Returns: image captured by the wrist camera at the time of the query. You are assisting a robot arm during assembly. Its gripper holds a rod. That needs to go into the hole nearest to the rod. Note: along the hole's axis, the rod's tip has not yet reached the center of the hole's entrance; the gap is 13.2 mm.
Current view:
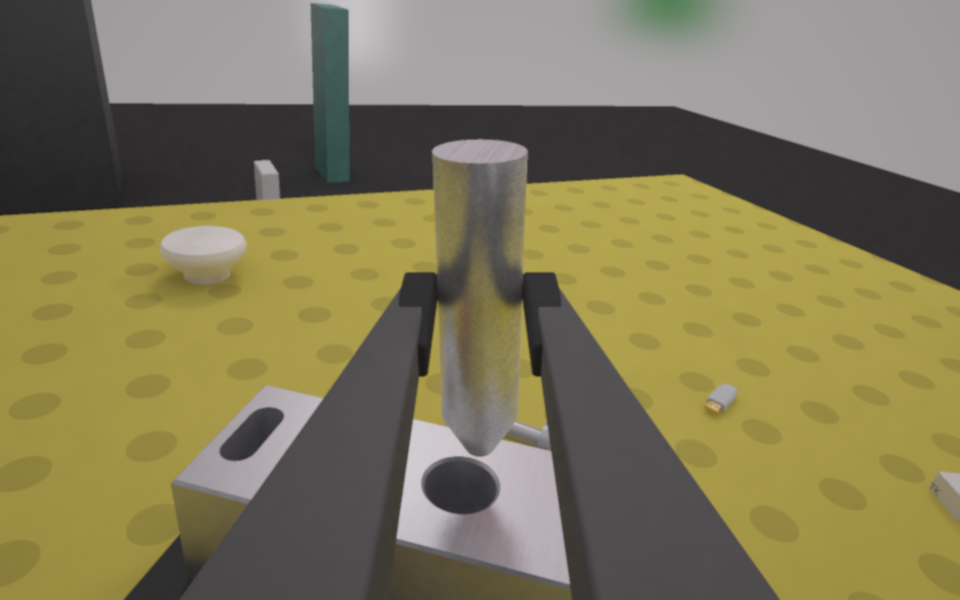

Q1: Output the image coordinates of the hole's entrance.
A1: [460, 483]
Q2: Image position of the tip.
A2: [479, 447]
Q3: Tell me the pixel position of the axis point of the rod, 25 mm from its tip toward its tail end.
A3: [479, 382]
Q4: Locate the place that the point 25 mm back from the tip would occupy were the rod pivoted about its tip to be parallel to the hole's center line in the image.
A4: [487, 382]
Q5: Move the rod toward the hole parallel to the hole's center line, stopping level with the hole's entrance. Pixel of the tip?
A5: [476, 477]
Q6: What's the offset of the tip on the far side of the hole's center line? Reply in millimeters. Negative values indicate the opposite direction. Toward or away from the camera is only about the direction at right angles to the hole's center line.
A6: +3.4
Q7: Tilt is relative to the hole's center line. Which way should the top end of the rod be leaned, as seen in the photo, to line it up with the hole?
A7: Right
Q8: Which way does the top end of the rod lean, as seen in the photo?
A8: Left
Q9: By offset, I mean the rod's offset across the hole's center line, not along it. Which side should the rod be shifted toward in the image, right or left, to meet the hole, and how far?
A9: Left, 4.7 mm
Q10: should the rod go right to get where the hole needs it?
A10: no
